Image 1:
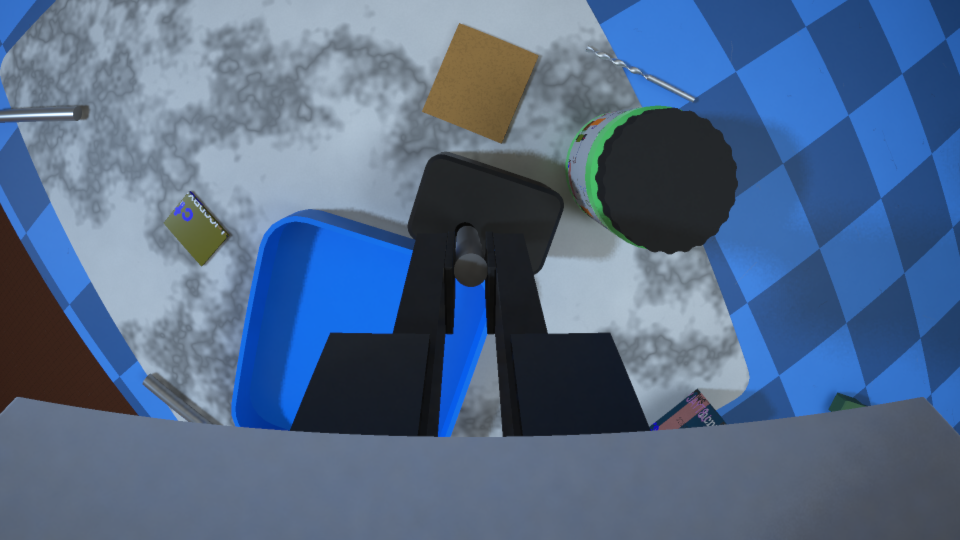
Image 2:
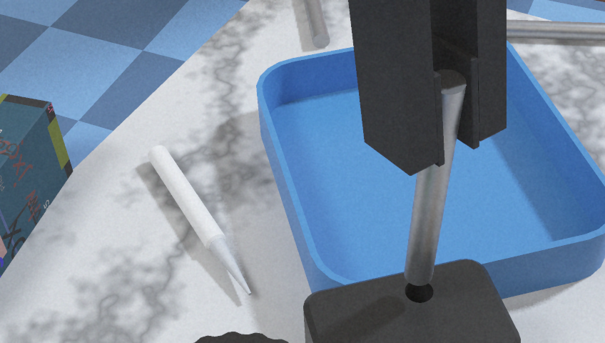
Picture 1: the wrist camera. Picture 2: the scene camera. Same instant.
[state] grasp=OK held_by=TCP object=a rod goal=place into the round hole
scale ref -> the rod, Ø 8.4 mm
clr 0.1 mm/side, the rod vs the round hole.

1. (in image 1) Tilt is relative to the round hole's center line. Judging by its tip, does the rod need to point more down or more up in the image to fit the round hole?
up
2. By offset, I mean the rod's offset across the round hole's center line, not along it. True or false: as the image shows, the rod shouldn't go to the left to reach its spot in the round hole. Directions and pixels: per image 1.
False
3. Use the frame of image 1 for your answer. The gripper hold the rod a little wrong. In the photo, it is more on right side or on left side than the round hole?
Right side
